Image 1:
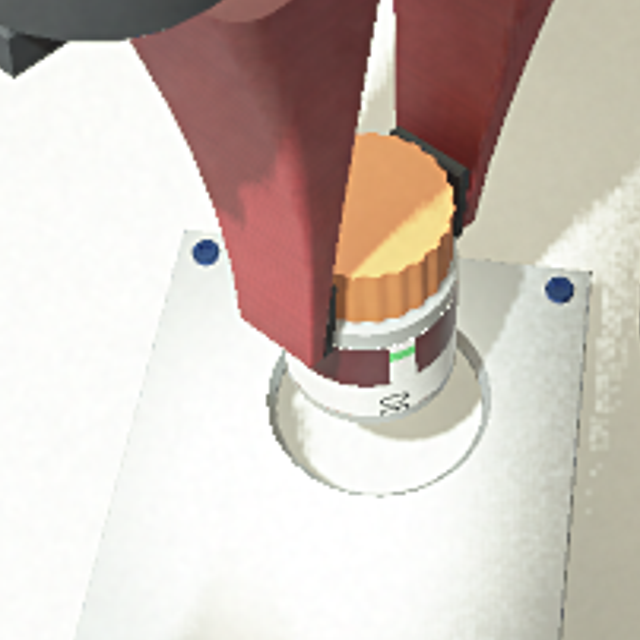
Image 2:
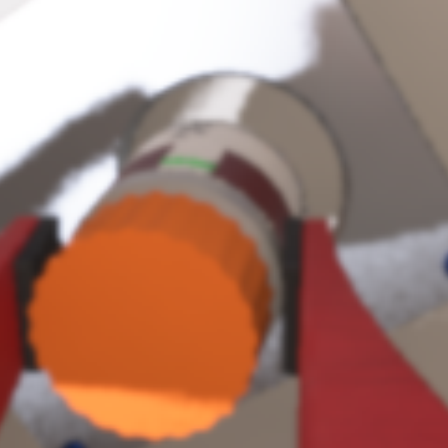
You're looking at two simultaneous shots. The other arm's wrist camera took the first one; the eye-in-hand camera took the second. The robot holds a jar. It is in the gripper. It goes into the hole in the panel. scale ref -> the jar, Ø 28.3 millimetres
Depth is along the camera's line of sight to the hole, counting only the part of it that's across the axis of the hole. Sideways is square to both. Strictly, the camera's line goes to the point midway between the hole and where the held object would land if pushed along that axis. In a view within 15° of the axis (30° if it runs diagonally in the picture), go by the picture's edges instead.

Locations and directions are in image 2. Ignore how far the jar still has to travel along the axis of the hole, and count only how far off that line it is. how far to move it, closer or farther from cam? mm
farther, 1.1 mm
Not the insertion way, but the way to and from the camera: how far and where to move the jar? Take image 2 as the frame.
1.1 mm farther from the camera
